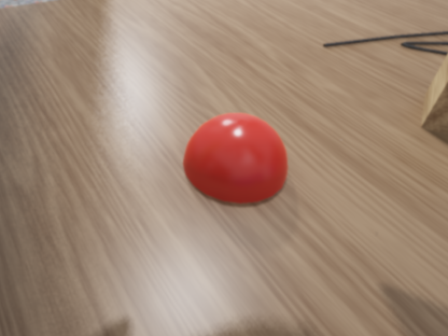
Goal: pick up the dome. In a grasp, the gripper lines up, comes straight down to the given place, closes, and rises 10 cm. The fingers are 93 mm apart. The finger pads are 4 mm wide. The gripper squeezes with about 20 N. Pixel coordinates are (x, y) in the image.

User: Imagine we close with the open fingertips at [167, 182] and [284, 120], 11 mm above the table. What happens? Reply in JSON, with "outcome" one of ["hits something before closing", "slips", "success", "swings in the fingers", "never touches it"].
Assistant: {"outcome": "success"}
